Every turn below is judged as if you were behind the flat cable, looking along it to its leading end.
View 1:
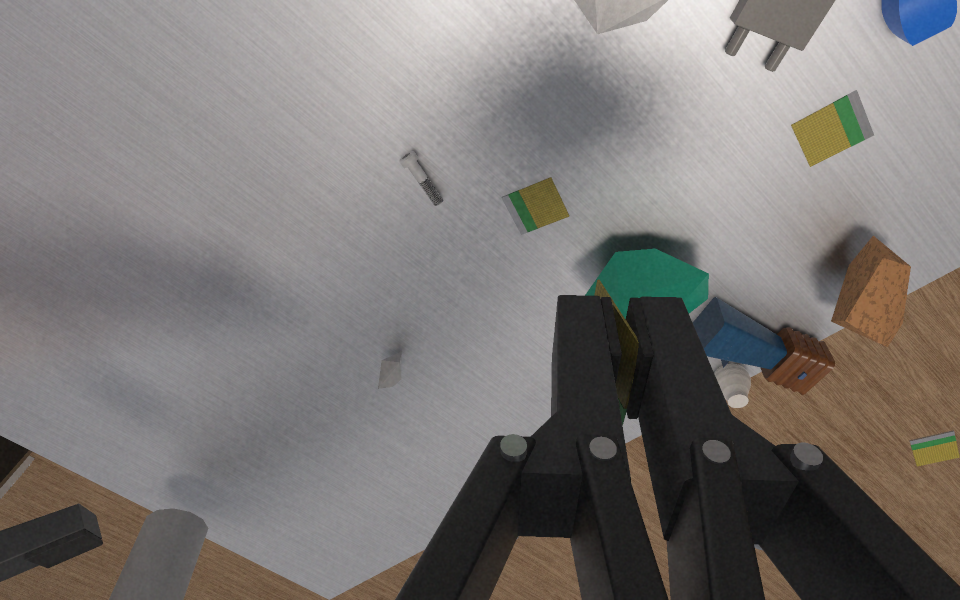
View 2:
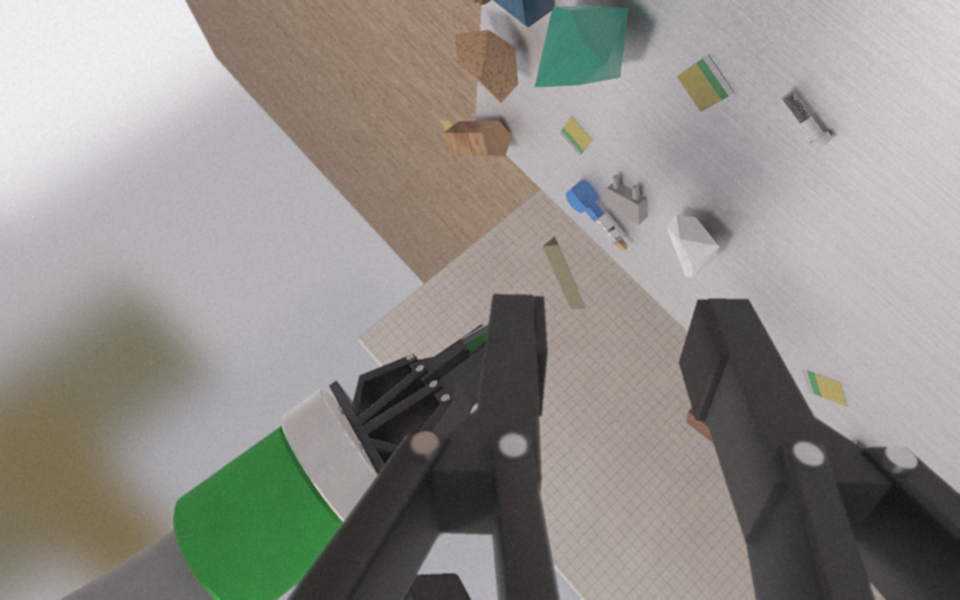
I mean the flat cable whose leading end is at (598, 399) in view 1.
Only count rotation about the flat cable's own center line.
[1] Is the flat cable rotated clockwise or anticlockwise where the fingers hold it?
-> Anticlockwise

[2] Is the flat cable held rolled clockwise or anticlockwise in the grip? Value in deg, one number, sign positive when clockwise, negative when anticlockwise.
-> -15

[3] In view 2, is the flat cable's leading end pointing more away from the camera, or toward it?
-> Toward
